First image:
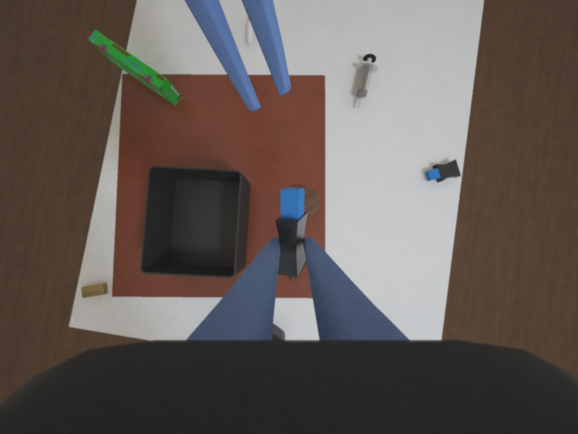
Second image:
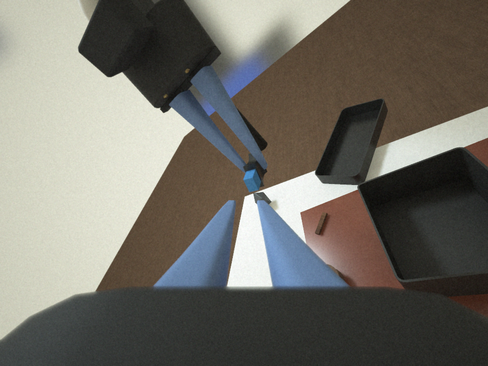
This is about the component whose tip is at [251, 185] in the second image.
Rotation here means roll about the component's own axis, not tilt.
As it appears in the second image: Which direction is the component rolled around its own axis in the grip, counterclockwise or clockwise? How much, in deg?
15° clockwise
